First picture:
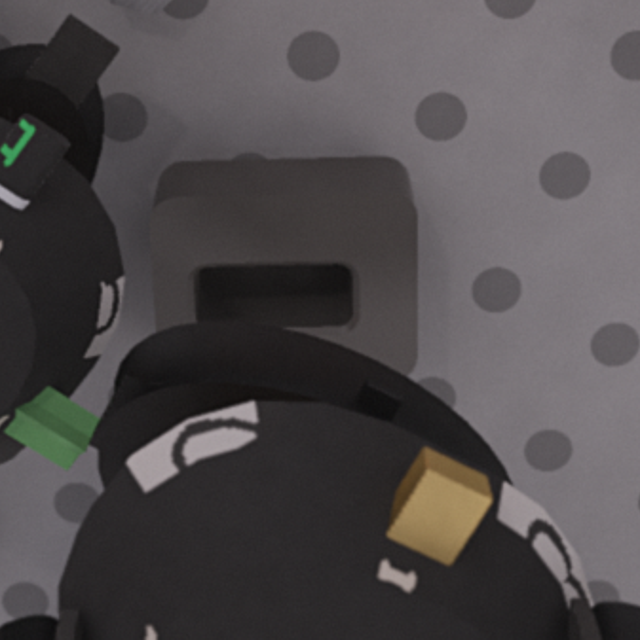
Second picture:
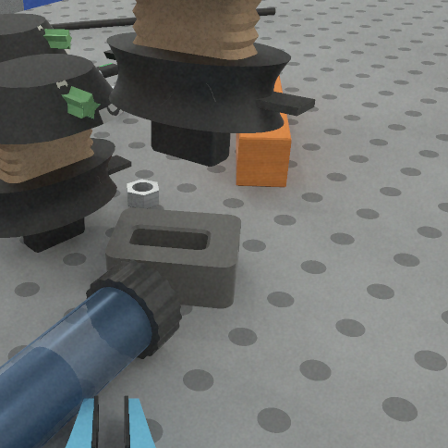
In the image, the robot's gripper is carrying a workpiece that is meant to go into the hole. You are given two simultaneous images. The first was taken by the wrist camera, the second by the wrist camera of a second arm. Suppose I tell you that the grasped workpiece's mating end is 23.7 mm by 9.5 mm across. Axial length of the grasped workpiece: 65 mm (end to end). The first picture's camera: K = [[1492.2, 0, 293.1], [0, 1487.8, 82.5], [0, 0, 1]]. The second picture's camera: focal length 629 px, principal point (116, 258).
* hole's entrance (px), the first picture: (273, 299)
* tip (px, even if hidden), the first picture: (317, 405)
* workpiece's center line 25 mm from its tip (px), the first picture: (321, 501)
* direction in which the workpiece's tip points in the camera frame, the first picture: [0.00, -0.27, 0.96]
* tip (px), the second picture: (189, 153)
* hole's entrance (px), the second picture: (168, 236)
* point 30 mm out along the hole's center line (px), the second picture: (169, 152)
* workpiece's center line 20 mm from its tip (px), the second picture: (191, 87)
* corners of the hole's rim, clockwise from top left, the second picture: (134, 225), (208, 231), (205, 248), (128, 242)
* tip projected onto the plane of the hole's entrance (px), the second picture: (187, 240)
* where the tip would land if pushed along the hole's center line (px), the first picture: (313, 307)

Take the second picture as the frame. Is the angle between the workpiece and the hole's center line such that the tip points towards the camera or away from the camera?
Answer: towards

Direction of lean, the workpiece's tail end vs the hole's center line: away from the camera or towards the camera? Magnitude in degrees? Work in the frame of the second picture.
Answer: 2° away

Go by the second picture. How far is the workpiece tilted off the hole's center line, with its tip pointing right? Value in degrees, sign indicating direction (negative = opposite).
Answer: 0

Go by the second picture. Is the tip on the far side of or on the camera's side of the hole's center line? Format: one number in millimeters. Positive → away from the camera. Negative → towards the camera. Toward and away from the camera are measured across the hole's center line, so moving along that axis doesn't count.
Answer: -2.3

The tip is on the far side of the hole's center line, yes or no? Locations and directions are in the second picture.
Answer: no

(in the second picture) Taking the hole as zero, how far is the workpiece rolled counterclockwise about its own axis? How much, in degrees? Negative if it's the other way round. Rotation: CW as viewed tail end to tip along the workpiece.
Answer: -29

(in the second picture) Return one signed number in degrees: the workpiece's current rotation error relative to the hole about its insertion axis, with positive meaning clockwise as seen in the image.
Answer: 29

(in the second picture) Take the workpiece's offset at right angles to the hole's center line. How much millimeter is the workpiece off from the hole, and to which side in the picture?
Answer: 6.0 mm to the right

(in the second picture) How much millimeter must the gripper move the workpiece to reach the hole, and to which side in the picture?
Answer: 6.0 mm to the left

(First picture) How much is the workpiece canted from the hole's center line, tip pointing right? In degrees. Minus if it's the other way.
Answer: 0
